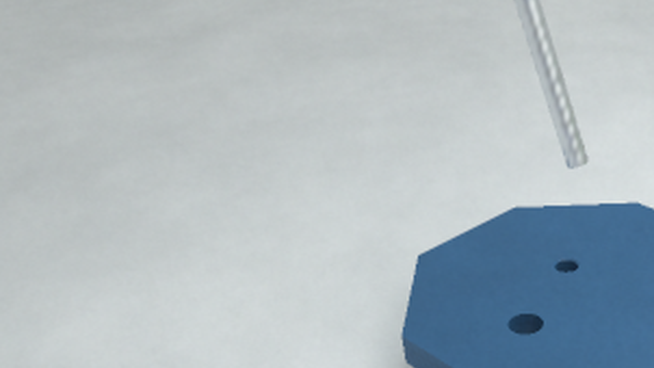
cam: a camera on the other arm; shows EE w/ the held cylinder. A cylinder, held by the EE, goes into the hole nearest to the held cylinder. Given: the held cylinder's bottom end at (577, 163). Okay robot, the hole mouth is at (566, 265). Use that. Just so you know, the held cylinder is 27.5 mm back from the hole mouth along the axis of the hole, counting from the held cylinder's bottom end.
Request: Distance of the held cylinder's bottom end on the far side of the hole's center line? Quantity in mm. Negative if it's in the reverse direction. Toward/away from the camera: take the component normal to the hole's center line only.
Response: -5
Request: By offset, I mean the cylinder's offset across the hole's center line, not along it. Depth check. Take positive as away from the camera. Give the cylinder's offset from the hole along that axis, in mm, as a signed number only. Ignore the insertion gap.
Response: -5
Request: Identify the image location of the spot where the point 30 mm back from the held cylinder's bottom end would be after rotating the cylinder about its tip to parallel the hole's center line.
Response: (575, 10)
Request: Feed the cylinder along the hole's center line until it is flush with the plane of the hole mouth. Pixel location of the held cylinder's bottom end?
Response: (579, 277)
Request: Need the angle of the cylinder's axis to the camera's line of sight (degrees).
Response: 69 degrees
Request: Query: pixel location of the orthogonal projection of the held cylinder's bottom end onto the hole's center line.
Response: (563, 152)
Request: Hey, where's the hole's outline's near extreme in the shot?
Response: (566, 271)
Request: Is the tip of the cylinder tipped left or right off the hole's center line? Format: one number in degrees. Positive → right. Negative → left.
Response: 15
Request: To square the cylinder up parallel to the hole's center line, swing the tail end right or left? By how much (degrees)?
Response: Right, 15 degrees
